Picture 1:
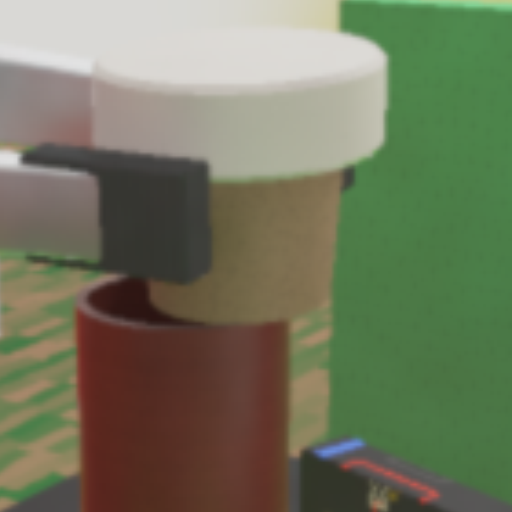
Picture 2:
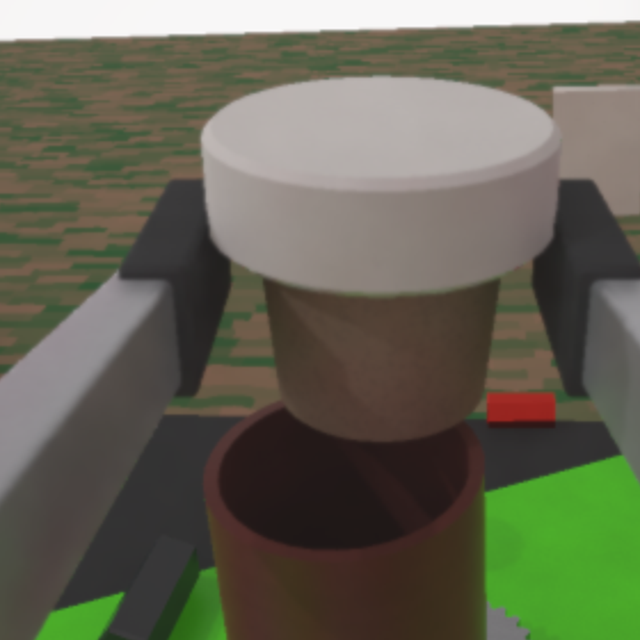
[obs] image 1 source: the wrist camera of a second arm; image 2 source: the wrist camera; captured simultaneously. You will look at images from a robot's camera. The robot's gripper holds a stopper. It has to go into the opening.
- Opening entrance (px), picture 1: (183, 297)
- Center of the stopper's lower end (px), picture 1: (239, 293)
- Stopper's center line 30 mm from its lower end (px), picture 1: (237, 86)
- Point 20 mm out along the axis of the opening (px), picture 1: (182, 165)
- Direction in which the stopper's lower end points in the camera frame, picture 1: [0.05, 0.92, 0.40]
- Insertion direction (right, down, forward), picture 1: [0.03, 0.93, 0.36]
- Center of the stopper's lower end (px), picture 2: (381, 381)
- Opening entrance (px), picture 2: (344, 462)
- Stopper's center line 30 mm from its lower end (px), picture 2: (381, 156)
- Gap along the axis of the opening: 3 mm
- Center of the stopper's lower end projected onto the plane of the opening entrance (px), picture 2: (383, 403)
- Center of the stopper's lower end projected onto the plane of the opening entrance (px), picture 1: (239, 315)
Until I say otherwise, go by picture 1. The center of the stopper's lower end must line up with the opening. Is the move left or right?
Left
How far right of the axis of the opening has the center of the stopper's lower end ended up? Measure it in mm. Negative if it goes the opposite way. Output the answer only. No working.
8
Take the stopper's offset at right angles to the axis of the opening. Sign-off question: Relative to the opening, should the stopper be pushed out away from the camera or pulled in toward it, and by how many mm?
Out away from the camera, 10 mm
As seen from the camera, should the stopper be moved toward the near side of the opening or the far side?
far
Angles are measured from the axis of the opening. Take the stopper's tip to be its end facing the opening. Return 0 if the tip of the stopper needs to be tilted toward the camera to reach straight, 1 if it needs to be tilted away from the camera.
0
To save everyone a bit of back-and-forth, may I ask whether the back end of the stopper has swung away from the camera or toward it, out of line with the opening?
Toward
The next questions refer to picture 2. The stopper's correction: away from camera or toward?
Toward the camera.
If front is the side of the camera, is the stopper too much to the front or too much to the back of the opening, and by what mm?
Too much to the back, 12 mm.
